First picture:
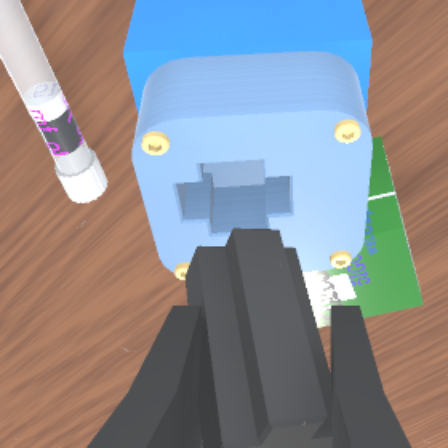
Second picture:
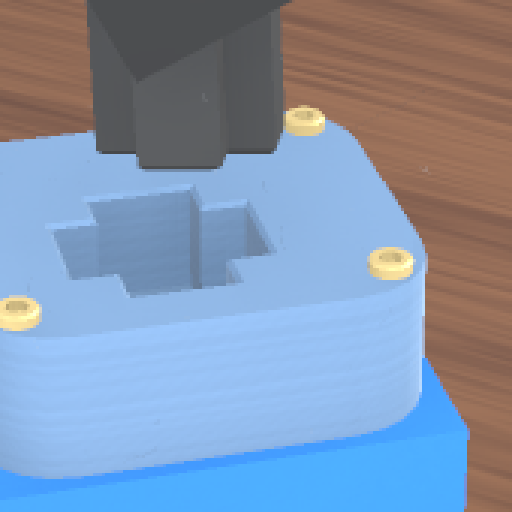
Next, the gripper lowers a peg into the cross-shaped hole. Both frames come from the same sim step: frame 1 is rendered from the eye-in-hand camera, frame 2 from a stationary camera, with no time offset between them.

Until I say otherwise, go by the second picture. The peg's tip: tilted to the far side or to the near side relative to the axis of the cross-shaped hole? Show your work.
Tip at [192, 142]
10 mm back along its center line: [187, 59]
If it were straight, that would be at [191, 64]
The difference has a component of 6.1 px to the far side
At about 3.81 px/mm, that's 6.1 / 3.81 = 1.6 mm
Its rear end leans asin(1.6 / 10) = 9° that way, so its tip points to the near side
=> Near side

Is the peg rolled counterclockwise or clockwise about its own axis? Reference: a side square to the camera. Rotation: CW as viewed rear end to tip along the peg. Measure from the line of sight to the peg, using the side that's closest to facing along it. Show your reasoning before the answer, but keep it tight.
Across its tip, its midline runs from [109, 142] to [275, 141]
Square to the camera, that would run from [108, 146] to [275, 137]
So it's rolled about 9° clockwise
=> Clockwise

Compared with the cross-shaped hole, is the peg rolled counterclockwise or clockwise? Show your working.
Across its tip, its midline runs from [109, 142] to [275, 141]
Matched to the cross-shaped hole, that would run from [110, 152] to [273, 132]
So it's rolled about 21° clockwise
=> Clockwise

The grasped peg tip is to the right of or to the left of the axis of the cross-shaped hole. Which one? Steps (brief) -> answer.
Tip at [192, 142], cross-shaped hole at [160, 238]
Gap along the axis ≈ 11.9 mm
Pushed straight in, it lands at [193, 230]
Its miss has a component of 32.6 px right
Scale that way ≈ 8.47 px/mm
Offset = 32.6 / 8.47 = 3.8 mm
=> Right

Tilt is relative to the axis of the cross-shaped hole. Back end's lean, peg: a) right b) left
b

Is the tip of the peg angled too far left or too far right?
Too far right

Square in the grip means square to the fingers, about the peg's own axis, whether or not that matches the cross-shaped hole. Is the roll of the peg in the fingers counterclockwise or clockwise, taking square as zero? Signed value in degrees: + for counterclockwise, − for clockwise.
-21

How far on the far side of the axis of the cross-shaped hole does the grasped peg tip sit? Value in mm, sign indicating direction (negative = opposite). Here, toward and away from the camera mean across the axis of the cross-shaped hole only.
1.7
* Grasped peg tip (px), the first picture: [240, 259]
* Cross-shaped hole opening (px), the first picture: [235, 200]
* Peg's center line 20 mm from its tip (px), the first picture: [258, 353]
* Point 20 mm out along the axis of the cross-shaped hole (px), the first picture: [234, 284]
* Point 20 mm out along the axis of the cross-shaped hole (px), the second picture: [158, 86]
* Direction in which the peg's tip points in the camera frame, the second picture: [0.03, 0.94, 0.35]
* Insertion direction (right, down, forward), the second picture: [-0.02, 0.87, 0.49]
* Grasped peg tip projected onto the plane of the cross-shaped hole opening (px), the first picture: [240, 212]

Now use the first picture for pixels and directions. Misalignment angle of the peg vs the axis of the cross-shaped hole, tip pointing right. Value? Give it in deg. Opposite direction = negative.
-9
